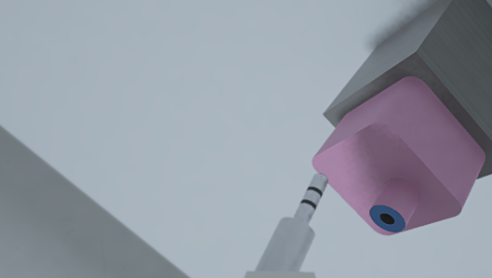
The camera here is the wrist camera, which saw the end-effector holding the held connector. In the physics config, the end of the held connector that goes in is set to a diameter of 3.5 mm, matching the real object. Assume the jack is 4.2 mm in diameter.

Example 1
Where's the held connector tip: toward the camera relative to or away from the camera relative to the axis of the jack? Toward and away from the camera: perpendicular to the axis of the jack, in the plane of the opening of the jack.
Toward
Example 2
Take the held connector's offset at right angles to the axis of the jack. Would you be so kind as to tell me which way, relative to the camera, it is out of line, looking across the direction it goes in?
Toward the camera
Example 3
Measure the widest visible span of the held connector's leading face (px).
11 px
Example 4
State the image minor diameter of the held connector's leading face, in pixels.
6 px
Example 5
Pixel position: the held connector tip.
[322, 176]
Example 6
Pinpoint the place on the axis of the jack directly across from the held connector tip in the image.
[362, 262]
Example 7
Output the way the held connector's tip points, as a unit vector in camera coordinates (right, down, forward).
[0.38, -0.76, 0.52]
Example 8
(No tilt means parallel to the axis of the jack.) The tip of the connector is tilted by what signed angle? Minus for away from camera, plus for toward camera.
+3°
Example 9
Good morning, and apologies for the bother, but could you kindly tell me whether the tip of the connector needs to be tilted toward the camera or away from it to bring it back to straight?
Away
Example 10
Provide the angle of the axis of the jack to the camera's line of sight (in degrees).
54°
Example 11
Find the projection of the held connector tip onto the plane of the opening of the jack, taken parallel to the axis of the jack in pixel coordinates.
[353, 133]
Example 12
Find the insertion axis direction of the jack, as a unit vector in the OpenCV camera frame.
[0.50, -0.67, 0.56]
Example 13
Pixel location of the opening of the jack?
[387, 218]
